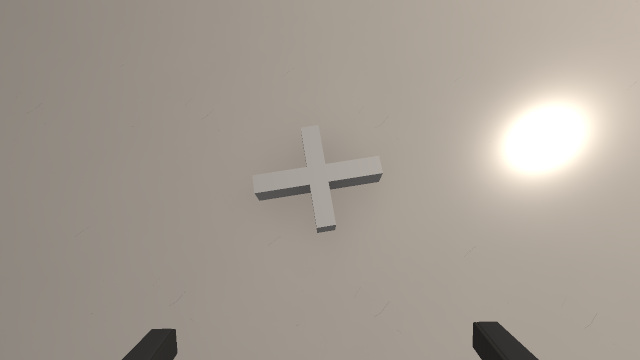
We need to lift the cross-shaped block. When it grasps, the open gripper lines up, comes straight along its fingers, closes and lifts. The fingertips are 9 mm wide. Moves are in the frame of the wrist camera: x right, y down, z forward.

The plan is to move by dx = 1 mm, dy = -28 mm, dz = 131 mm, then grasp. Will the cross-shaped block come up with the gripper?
No.
